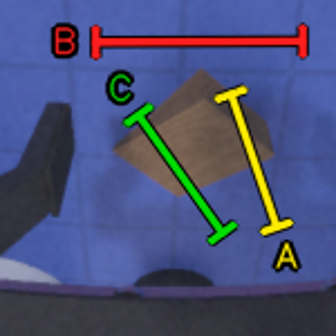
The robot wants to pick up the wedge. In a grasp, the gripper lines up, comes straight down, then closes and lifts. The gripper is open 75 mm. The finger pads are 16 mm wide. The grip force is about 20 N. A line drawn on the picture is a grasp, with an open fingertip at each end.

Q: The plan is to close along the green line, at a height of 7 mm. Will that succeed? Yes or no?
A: No
